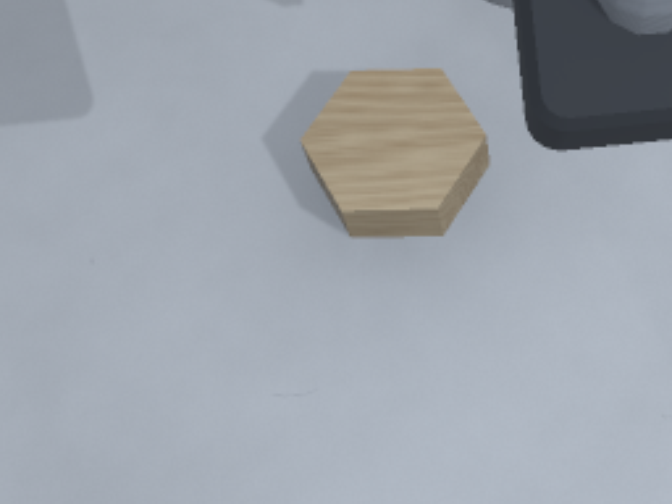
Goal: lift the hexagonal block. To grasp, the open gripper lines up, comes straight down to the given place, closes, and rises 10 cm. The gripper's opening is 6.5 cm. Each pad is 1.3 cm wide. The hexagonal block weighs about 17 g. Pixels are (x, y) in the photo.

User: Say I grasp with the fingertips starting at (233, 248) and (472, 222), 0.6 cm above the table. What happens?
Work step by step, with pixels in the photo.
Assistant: Way in: clear.
The fingers overlap it by 1.1 cm from their tips.
They meet a corner or a slope.
That's too steep for friction to hold.
Answer: It slips out as the fingers close.
